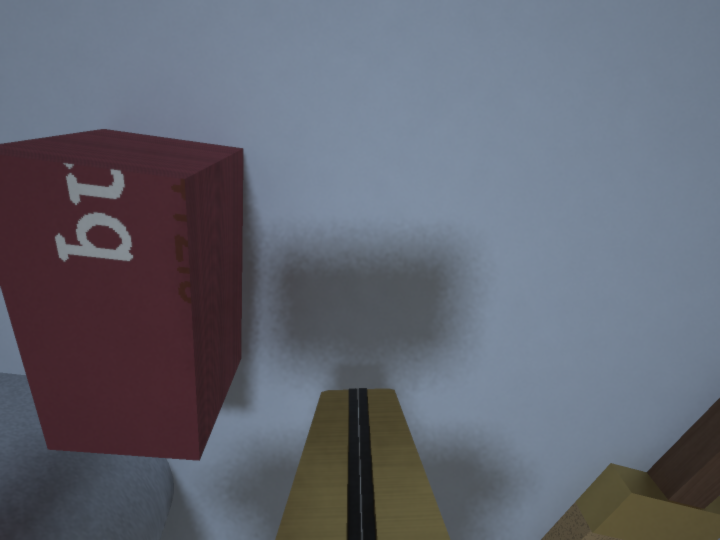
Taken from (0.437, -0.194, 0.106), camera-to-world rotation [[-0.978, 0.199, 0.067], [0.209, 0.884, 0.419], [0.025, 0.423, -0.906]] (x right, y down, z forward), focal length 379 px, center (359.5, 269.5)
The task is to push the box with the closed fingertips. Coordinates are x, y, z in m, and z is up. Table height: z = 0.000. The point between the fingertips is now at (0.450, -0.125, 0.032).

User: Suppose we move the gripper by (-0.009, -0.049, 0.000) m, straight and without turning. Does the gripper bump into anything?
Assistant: No.

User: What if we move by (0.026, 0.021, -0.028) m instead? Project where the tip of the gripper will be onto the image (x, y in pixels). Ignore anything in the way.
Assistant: (297, 397)

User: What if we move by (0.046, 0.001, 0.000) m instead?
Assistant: (188, 432)
